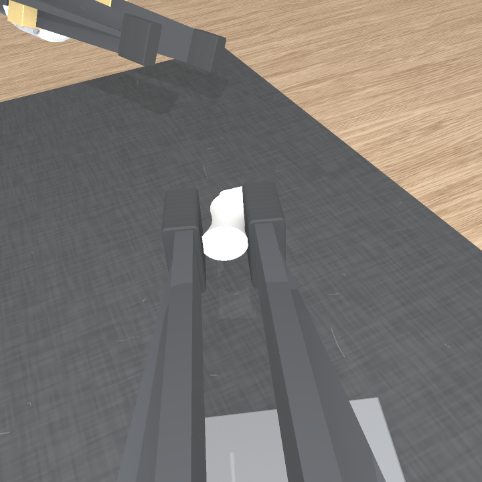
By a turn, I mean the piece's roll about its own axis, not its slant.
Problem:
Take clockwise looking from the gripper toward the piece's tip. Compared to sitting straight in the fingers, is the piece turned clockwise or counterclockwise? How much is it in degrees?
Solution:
14° counterclockwise
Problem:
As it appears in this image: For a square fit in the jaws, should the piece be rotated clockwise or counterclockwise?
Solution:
clockwise
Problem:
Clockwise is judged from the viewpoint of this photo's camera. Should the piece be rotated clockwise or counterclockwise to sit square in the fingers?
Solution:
clockwise
